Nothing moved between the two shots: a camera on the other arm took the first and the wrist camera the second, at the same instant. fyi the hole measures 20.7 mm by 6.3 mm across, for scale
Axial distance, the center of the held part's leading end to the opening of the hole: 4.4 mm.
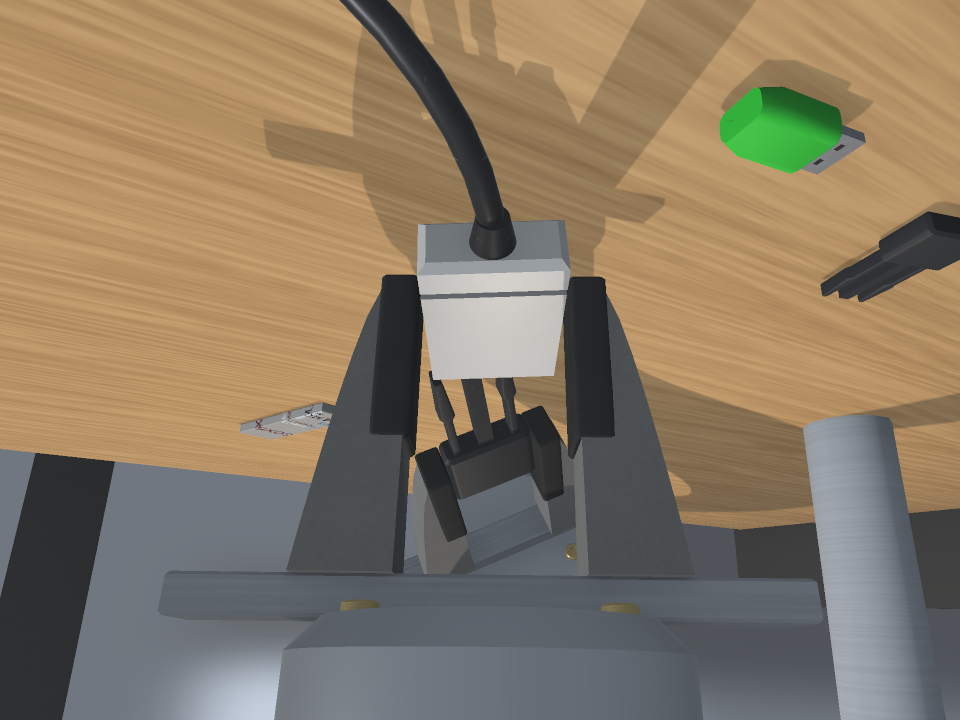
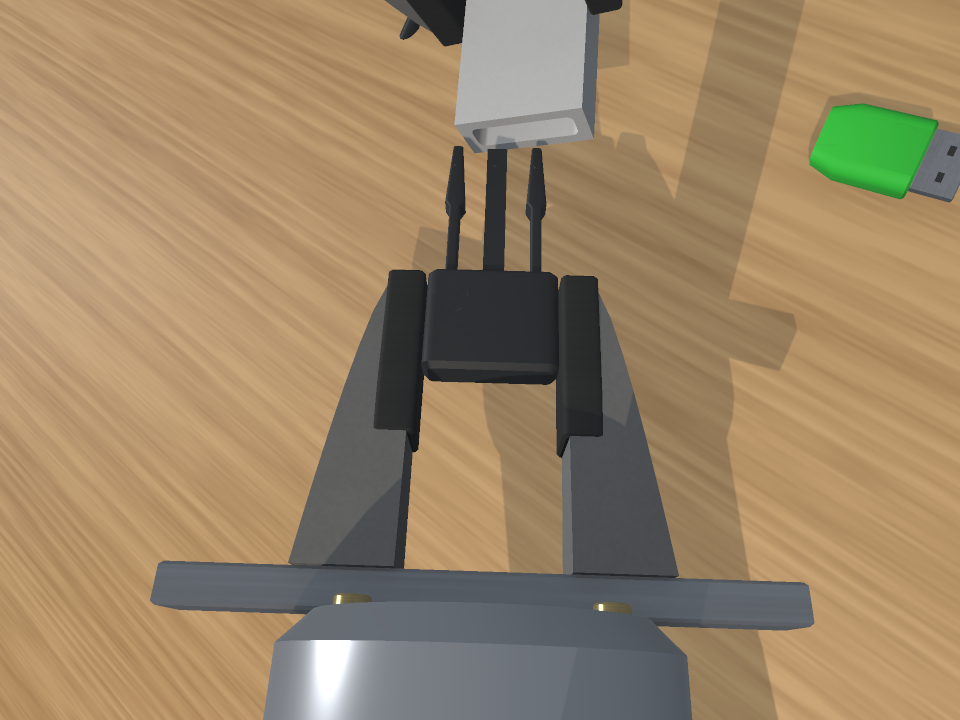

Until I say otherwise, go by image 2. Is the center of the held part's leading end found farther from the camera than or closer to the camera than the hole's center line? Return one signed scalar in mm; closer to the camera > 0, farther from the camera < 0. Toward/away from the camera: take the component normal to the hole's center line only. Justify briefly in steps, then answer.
Image 2: tip at [497, 155], hole at [524, 132]
Image 1: tip at [468, 365], hole at [492, 355]
Let g be the gap along the axis, d the offset away from image 2's camera, and s the offset to the right in image 2
s ≈ -5.0 mm
In image 2 it looks 4.7 mm out along the axis: 0.86 g + 0.52 d + 0.01 s = 4.7
In image 1 it looks 2.3 mm out along the axis: 0.5 g - 0.8 d - 0.33 s = 2.3
Solving: g = 4.4 mm, d = 1.9 mm
So: -1.9

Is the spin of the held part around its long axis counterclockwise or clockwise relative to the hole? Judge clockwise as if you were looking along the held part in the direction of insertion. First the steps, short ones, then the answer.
Across its tip, its midline runs from [454, 154] to [540, 156]
Matched to the hole, that would run from [457, 163] to [539, 146]
So it's rolled about 19° clockwise
So: clockwise

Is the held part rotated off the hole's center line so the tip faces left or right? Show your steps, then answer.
Tip at [497, 155]
30 mm back along its center line: [493, 285]
If it were straight, that would be at [486, 298]
The difference has a component of 6.4 px right
At about 5.39 px/mm, that's 6.4 / 5.39 = 1.2 mm
Its rear end leans asin(1.2 / 30) = 2° that way, so its tip points left
So: left

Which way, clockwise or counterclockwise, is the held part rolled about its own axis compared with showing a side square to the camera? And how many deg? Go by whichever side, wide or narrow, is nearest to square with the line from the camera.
counterclockwise, 1 degree

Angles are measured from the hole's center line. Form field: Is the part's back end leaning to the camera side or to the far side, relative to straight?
The back end leans 12° to the camera side.

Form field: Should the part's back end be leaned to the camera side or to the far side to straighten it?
The back end should be leaned 12° to the far side.

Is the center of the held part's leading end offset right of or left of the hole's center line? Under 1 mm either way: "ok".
left

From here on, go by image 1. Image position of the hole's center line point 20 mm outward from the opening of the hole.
[492, 397]

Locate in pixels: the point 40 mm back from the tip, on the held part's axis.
[489, 460]

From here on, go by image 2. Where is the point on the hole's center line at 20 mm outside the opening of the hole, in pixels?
[517, 225]

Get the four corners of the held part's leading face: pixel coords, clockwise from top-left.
[453, 146], [541, 148], [540, 164], [454, 162]

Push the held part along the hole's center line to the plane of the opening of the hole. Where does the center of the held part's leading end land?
[499, 135]

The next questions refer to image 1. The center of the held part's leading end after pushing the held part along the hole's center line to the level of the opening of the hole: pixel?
[467, 355]
